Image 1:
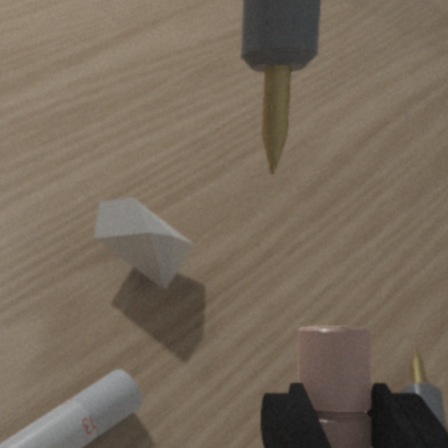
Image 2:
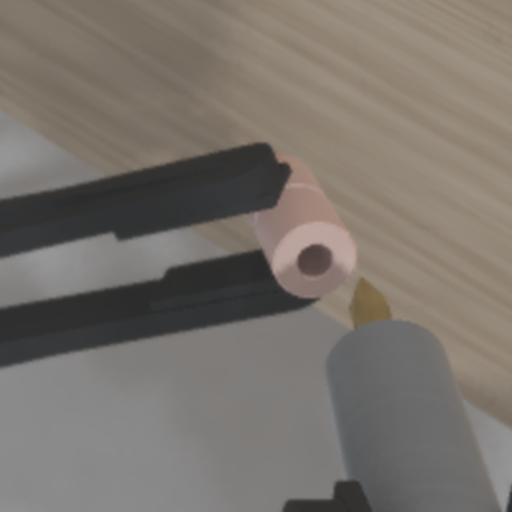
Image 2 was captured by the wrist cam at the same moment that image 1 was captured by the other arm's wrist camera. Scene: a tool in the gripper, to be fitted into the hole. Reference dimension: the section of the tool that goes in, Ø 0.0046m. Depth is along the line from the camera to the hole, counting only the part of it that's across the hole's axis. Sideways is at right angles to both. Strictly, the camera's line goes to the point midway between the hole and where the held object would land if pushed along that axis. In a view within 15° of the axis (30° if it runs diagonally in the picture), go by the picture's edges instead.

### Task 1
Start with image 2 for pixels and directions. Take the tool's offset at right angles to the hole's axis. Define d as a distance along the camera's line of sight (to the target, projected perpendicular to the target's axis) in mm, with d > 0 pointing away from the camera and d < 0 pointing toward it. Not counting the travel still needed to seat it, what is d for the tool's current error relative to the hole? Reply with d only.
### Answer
-9.7
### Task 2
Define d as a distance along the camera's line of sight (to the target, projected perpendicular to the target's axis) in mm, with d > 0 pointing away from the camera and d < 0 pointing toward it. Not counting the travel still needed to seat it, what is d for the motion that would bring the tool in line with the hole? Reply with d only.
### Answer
9.7
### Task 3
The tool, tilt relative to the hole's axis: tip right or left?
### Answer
Right
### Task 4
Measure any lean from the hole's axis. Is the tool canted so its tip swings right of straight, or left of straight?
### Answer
Right
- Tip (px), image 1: (272, 173)
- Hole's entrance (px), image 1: (333, 327)
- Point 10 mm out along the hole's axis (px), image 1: (333, 271)
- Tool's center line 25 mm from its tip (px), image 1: (279, 30)
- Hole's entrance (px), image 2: (315, 261)
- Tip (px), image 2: (361, 278)
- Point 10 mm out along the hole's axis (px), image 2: (331, 291)
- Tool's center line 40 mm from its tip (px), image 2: (415, 479)
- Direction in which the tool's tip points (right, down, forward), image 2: [0.12, -0.52, 0.85]
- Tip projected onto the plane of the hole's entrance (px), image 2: (312, 195)
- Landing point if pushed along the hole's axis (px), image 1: (273, 327)
